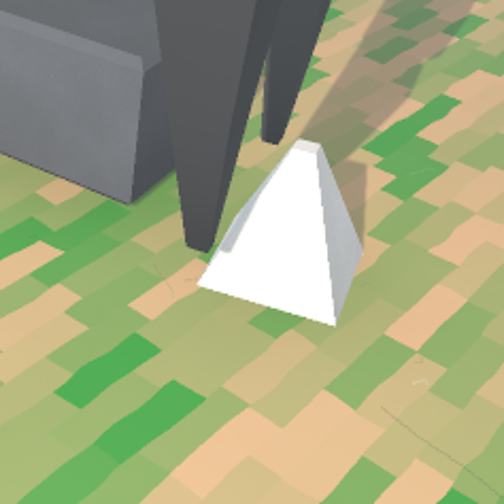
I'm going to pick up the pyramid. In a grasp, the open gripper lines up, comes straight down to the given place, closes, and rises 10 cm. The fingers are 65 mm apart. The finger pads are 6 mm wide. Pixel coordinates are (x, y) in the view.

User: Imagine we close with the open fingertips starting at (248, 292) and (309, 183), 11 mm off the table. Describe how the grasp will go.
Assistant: It's held firmly, and lifts cleanly.
